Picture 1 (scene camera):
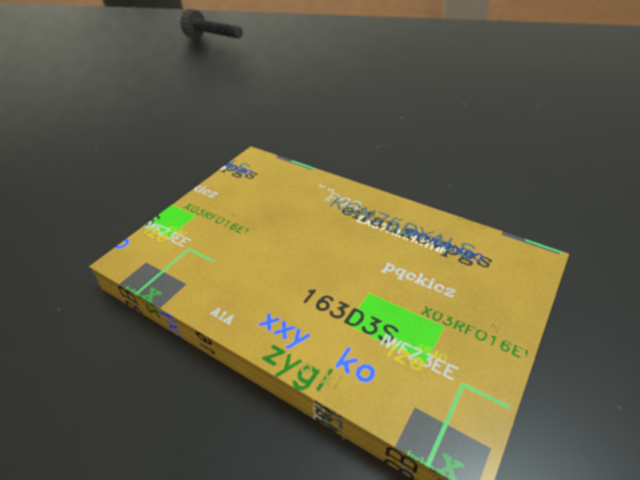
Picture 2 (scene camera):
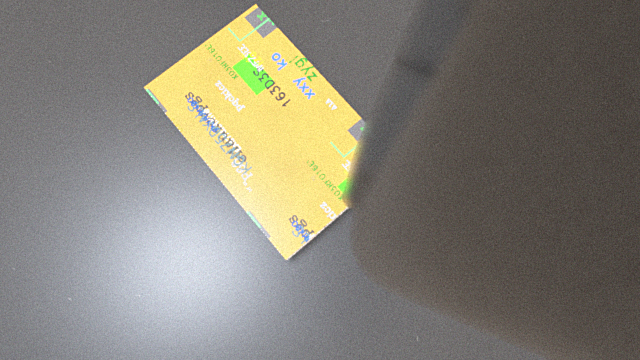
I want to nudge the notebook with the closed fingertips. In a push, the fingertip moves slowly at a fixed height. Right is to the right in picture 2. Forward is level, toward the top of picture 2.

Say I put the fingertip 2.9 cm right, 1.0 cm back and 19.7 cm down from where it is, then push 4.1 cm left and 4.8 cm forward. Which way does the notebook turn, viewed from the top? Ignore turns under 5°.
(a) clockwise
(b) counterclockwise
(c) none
c
